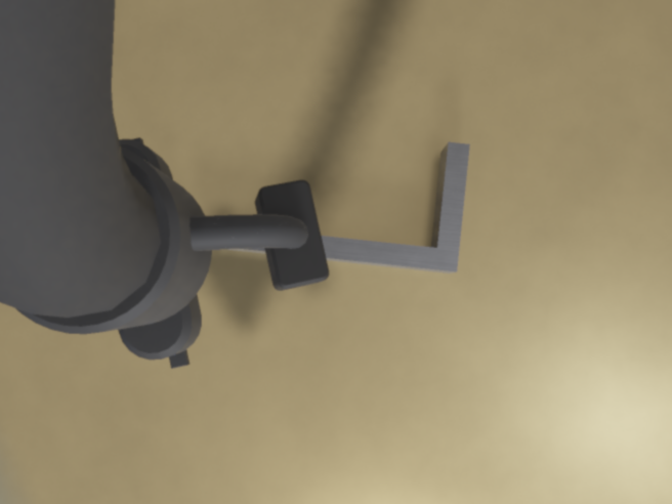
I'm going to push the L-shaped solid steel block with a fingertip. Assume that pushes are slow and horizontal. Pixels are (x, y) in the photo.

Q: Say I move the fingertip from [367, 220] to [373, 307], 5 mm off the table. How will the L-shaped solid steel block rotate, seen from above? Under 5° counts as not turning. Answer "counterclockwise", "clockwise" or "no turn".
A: no turn
